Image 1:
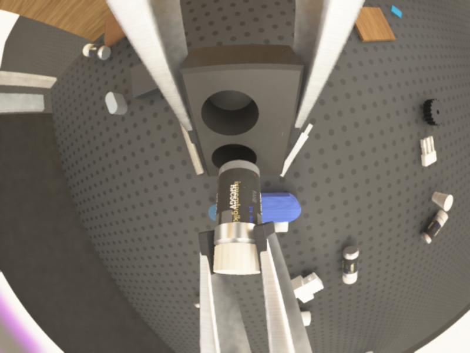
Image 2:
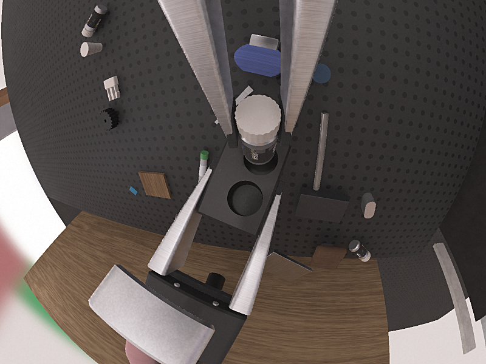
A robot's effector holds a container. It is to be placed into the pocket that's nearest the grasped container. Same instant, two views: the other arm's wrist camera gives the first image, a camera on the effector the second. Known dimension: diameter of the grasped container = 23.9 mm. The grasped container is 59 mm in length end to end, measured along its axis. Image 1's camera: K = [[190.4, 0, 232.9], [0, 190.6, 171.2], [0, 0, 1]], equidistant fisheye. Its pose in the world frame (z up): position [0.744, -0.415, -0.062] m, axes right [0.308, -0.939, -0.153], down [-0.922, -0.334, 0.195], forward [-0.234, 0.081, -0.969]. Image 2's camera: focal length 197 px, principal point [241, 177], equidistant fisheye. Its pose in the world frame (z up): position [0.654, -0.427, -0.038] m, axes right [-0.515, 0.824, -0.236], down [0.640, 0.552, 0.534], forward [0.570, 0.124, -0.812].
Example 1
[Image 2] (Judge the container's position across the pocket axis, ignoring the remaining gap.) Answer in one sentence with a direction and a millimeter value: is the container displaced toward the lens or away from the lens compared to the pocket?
It is displaced 5.0 mm away from the lens.
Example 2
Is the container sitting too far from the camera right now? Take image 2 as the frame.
Yes
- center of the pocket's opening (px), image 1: [234, 159]
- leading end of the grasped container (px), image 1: [239, 170]
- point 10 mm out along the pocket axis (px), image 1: [233, 173]
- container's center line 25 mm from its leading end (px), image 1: [238, 208]
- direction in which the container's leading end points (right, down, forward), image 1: [0.03, -0.81, 0.58]
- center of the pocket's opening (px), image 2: [260, 158]
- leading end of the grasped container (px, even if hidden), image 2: [259, 150]
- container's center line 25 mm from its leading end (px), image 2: [258, 138]
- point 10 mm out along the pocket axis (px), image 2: [260, 154]
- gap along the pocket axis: 5.0 mm
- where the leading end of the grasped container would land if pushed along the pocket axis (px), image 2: [259, 152]
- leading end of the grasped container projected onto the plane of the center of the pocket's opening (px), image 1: [239, 163]
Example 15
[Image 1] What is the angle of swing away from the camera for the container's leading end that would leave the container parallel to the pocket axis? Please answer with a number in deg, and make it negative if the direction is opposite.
0
